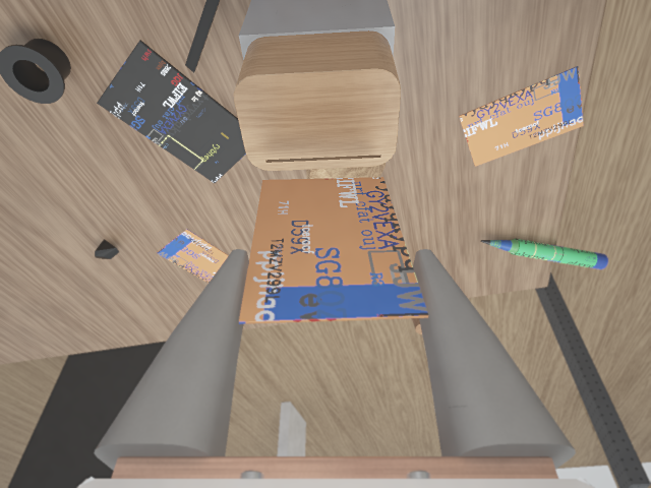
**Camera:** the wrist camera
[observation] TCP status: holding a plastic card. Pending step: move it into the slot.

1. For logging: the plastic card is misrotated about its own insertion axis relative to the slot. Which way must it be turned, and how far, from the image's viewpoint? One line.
counterclockwise 3.1 degrees

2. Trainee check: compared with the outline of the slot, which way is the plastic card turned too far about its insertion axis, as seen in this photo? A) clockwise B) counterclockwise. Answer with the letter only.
A

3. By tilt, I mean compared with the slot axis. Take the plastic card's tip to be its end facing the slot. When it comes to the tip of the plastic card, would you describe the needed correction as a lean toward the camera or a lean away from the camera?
Toward

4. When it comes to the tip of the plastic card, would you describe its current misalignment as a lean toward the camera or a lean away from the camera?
Away

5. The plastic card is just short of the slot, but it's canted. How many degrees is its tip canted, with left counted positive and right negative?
+2.3°
